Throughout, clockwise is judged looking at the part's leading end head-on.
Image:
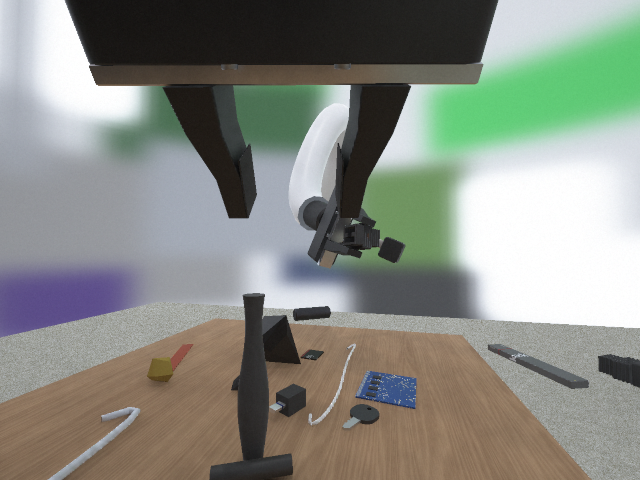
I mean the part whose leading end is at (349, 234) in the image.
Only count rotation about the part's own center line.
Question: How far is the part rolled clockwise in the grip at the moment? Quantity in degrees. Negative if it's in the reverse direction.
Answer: -23

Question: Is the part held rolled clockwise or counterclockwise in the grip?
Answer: counterclockwise
